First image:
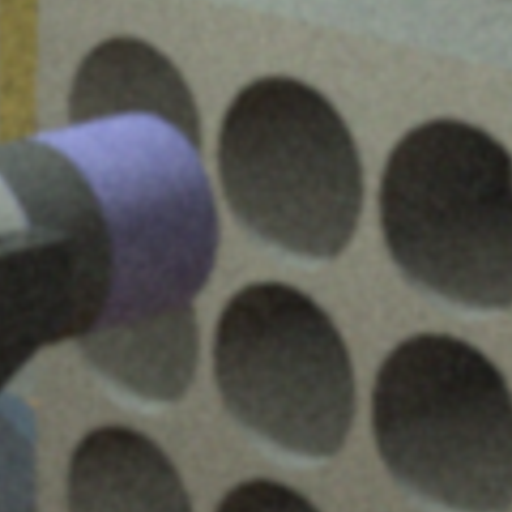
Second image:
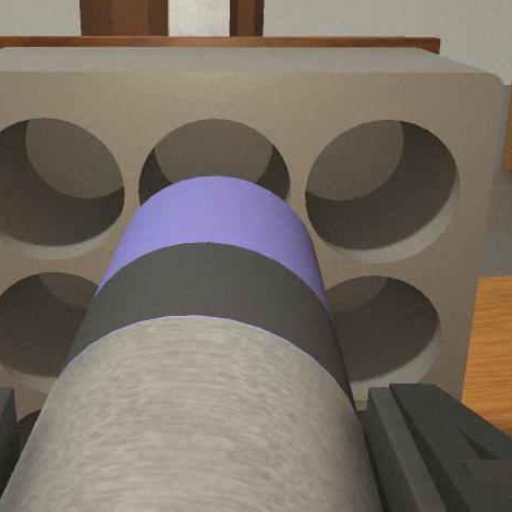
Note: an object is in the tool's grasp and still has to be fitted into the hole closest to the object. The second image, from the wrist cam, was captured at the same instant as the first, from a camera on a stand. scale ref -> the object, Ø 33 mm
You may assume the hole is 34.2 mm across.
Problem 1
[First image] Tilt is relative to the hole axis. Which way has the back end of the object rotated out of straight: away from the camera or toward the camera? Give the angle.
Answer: Away from the camera, 3.1°
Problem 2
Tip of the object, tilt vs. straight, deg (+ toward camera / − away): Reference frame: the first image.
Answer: 3.1°
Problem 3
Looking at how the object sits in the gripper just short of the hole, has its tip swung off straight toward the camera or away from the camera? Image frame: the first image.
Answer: Its tip has swung 3.1° toward the camera.
